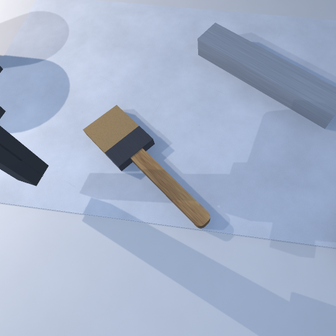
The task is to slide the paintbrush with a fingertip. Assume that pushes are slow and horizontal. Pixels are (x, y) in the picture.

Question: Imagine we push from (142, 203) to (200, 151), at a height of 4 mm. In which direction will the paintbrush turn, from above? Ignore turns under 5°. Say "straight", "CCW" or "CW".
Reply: CCW
